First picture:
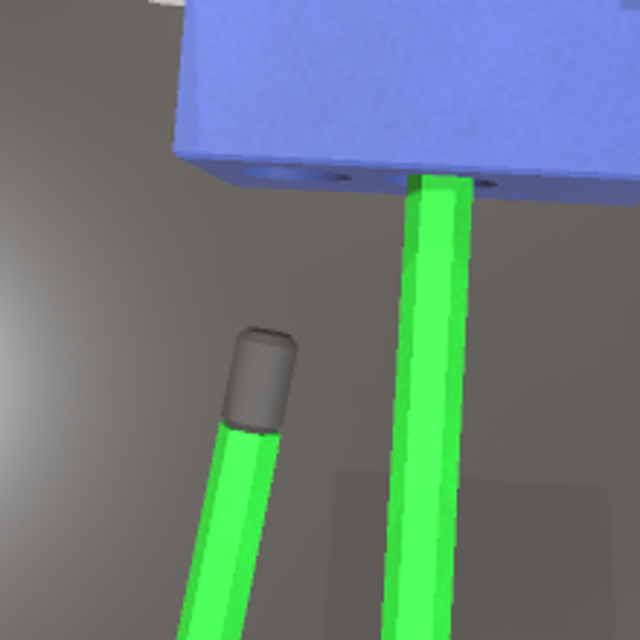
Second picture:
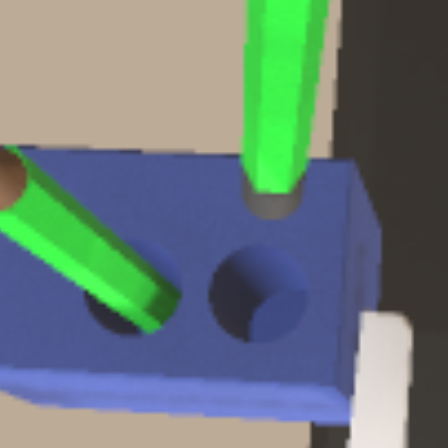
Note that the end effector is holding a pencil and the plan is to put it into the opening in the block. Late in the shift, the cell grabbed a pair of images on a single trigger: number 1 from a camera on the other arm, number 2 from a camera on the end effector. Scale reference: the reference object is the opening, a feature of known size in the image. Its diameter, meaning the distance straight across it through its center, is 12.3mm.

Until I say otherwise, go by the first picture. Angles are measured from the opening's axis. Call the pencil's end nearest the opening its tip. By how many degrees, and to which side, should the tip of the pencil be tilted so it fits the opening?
7° to the left

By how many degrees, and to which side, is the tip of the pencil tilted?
7° to the right

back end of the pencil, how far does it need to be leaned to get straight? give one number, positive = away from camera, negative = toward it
-6°

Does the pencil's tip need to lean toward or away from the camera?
It needs to lean away from the camera.

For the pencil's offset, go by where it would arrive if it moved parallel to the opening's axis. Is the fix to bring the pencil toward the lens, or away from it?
Toward the lens, 10 mm.
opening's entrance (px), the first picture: (295, 174)
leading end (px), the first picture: (269, 332)
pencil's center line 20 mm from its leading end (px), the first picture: (234, 508)
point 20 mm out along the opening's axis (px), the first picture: (282, 363)
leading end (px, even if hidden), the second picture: (272, 193)
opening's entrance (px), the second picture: (258, 293)
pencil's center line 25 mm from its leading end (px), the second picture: (277, 126)
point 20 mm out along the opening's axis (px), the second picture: (235, 266)
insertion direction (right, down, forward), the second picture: [0.12, 0.23, 0.97]
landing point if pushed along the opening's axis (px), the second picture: (289, 220)
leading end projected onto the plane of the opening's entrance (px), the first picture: (279, 182)

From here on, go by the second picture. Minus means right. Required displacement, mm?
4 mm

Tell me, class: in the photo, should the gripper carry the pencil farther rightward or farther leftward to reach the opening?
It should carry it farther leftward.

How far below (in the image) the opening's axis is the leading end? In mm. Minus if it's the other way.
-9

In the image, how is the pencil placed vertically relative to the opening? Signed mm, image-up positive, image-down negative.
+9 mm

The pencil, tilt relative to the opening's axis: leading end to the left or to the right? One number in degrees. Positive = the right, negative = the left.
-8

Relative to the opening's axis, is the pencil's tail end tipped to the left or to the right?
right
